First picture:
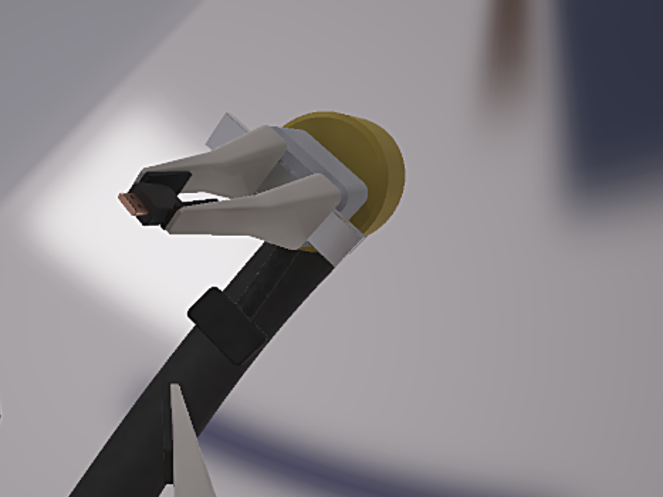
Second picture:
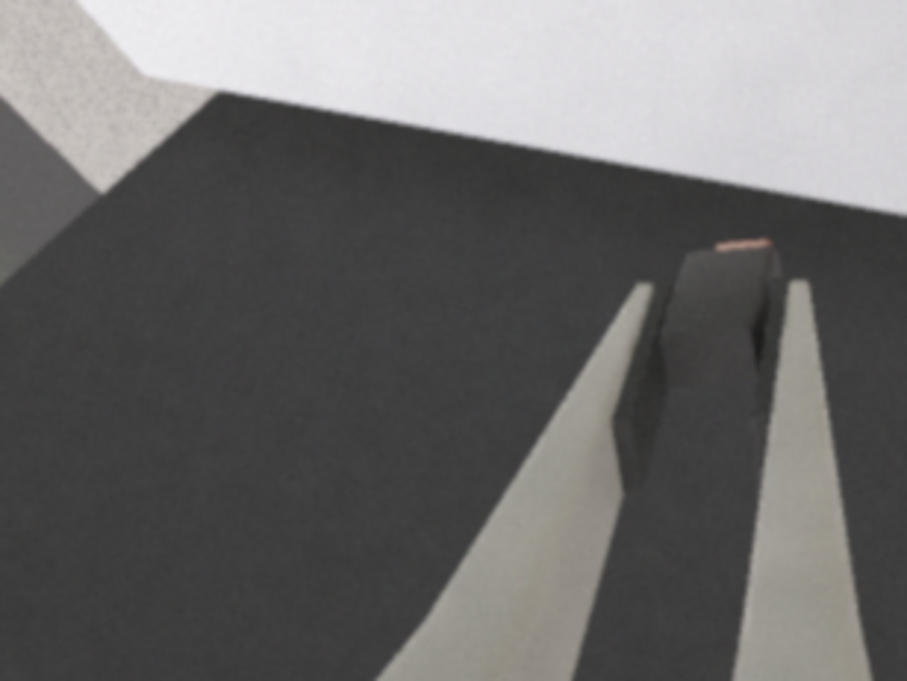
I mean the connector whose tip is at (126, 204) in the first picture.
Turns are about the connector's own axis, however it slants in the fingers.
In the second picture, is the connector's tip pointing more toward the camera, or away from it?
Away
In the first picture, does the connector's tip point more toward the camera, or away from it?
Toward
